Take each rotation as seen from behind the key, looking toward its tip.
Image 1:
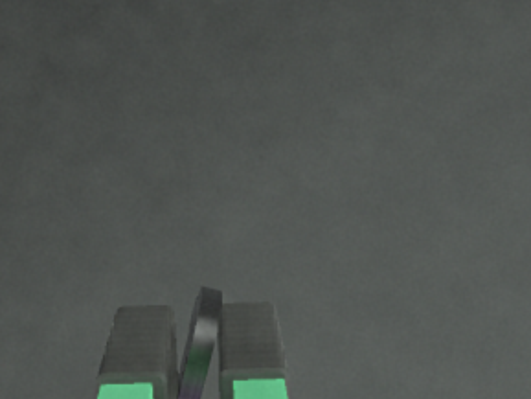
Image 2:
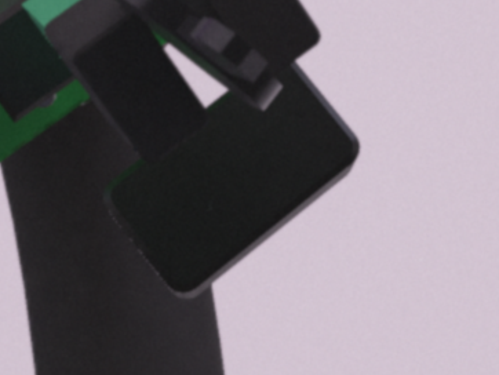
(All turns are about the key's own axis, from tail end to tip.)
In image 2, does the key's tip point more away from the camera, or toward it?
Toward
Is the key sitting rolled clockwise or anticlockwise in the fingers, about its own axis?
Clockwise
